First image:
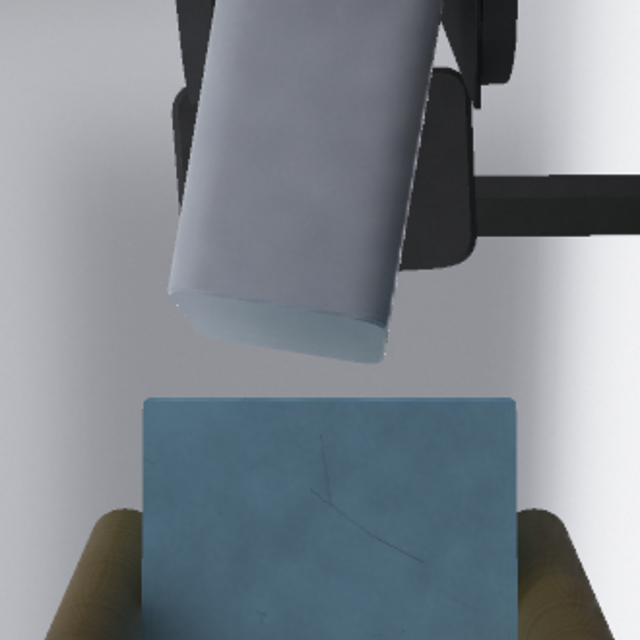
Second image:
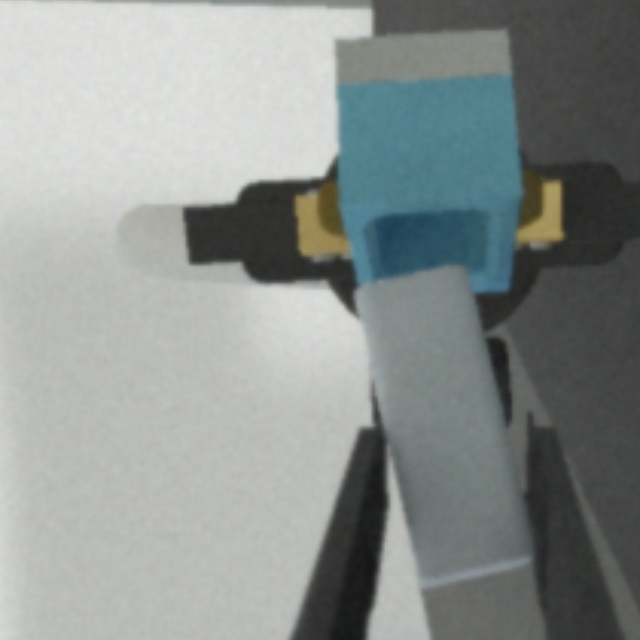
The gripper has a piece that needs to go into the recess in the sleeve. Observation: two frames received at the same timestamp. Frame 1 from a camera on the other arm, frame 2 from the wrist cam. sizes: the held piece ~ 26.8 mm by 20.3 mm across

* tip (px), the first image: (282, 330)
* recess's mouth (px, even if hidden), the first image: (329, 432)
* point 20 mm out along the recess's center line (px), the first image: (329, 228)
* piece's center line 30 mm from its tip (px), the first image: (333, 27)
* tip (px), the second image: (412, 301)
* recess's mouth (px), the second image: (434, 254)
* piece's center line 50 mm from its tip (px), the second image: (474, 564)
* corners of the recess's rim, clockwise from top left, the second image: (372, 220), (492, 214), (486, 282), (384, 288)
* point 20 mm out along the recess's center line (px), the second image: (440, 352)
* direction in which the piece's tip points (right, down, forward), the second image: [-0.23, -0.96, 0.17]
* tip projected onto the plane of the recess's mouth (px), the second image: (409, 251)
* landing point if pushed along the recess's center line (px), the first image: (282, 434)
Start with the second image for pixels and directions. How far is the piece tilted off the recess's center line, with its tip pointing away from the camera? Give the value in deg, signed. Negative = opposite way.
-3
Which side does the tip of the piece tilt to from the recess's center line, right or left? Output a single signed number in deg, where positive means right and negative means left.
-10
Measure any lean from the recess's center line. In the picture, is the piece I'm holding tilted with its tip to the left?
Yes
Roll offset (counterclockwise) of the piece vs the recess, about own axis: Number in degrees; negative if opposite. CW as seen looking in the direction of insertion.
-1
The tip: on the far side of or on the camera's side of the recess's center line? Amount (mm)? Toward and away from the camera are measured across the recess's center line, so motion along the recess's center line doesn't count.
camera's side, 1.5 mm
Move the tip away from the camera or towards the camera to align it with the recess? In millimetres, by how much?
away, 1.5 mm
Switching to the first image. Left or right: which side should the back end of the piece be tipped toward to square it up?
Left
